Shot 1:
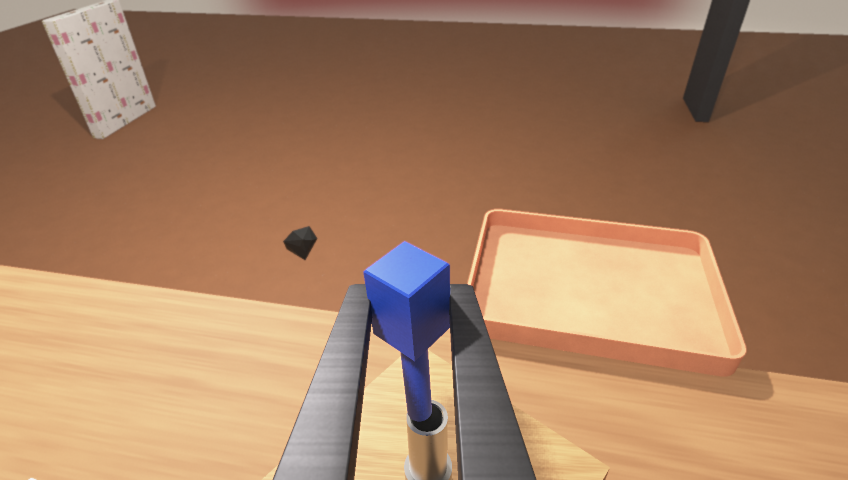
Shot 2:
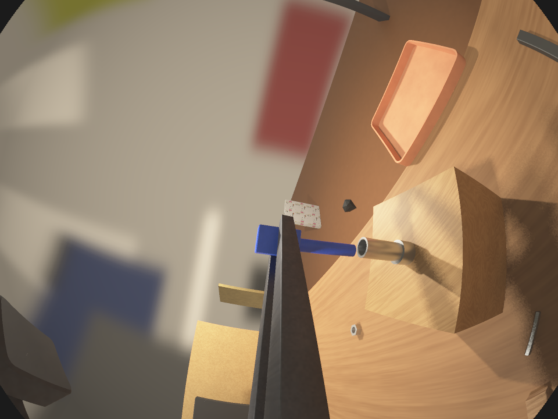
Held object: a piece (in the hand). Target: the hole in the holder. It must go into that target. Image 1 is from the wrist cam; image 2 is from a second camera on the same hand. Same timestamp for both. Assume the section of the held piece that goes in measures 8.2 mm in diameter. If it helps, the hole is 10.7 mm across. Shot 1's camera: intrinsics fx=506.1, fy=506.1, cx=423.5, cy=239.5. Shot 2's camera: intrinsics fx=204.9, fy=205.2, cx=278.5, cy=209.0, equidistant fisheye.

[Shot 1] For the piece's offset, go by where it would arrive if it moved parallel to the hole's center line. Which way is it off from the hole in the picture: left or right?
Left

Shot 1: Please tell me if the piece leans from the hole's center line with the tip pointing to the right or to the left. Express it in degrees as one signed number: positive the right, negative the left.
2

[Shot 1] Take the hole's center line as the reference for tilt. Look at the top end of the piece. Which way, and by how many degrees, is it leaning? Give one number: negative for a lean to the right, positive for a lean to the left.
+2°

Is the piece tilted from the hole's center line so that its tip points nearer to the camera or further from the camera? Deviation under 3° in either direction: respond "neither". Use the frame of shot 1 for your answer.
neither

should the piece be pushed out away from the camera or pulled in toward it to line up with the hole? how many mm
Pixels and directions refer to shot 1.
pushed out away from the camera, 2 mm

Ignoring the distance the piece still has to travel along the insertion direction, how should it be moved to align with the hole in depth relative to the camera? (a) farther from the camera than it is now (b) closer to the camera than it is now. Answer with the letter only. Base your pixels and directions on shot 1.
a
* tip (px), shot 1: (419,410)
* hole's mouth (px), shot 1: (427,416)
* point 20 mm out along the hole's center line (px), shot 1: (426,379)
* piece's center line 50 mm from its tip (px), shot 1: (409,302)
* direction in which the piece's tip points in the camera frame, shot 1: [0.05, 0.79, 0.61]
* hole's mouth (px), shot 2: (362,247)
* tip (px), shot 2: (353,250)
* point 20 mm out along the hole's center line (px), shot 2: (335,243)
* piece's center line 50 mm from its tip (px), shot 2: (278,242)
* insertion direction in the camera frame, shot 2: [0.98, 0.19, 0.12]
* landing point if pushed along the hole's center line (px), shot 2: (361,251)
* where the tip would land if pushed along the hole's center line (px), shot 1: (420,421)

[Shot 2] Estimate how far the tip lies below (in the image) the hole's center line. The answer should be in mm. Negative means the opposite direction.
3
